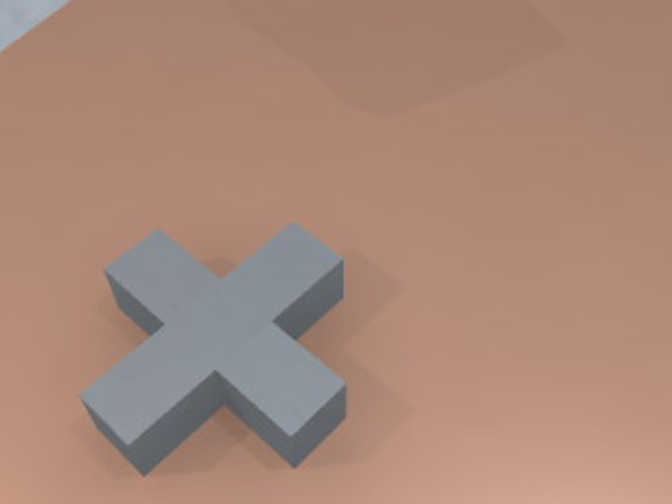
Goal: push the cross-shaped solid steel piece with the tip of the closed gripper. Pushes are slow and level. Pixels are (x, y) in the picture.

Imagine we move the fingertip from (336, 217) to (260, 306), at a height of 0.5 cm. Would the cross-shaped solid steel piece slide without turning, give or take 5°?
Yes
